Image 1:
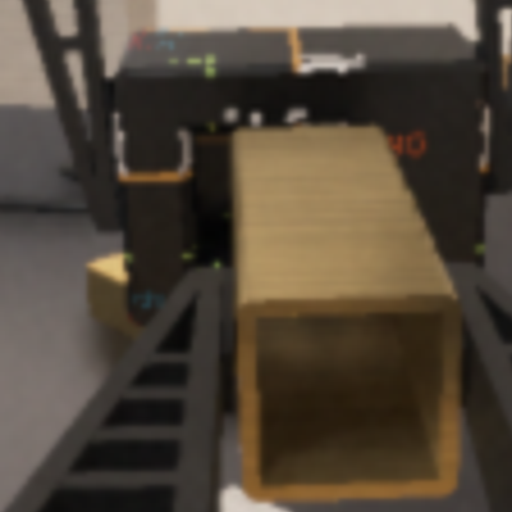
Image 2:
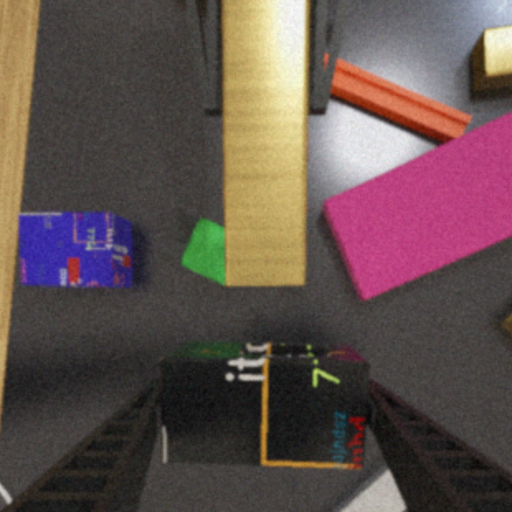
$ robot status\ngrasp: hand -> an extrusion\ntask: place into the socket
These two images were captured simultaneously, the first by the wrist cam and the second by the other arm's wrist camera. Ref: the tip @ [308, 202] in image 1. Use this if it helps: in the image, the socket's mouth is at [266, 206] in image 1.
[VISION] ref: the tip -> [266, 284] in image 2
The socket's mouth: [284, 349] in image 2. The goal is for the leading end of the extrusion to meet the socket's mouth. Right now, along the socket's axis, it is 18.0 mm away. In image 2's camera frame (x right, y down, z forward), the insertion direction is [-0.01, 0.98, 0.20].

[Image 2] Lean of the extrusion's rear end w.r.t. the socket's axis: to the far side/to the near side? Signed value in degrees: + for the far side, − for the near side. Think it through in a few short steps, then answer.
If it were straight, the extrusion would be seen about 90° from end-on
It's seen about 88° from end-on
Its rear end leans 90 - 88 = 2° to the near side, so its tip points to the far side
Answer: -2
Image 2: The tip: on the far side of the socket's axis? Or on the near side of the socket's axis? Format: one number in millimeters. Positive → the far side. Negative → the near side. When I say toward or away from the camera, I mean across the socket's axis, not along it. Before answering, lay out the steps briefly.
Image 2: tip at [266, 284], socket at [284, 349]
Image 1: tip at [308, 202], socket at [266, 206]
Let g be the gap along the axis, d the offset away from image 2's camera, and s the offset to the right in image 2
s ≈ -5.5 mm
In image 2 it looks 17.1 mm out along the axis: 0.99 g + 0.12 d = 17.1
In image 1 it looks -0.4 mm out along the axis: 0.3 g + 0.95 d = -0.4
Solving: g = 18.0 mm, d = -6.1 mm
Answer: -6.1
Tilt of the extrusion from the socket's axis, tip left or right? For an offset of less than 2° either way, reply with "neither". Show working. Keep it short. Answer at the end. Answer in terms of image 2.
Tip at [266, 284]
50 mm back along its center line: [266, 75]
If it were straight, that would be at [270, 77]
The difference has a component of 4.3 px left
At about 4.08 px/mm, that's 4.3 / 4.08 = 1.1 mm
Its rear end leans asin(1.1 / 50) = 1° that way, so its tip points right
Answer: neither
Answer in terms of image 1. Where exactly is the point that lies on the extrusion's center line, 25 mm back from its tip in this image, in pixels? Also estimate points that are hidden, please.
[320, 260]
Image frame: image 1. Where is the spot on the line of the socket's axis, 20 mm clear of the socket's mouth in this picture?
[268, 252]
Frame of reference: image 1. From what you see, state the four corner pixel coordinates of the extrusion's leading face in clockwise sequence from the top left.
[229, 129], [385, 125], [385, 271], [234, 276]
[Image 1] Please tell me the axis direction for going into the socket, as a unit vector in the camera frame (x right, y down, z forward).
[-0.03, -0.37, 0.93]
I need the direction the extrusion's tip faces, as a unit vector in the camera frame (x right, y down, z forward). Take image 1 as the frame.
[-0.05, -0.34, 0.94]
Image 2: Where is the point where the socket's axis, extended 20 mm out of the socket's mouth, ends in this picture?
[287, 276]
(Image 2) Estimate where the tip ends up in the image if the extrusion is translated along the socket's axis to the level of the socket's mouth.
[264, 352]
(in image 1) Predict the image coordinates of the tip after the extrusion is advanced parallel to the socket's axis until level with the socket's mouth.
[304, 164]
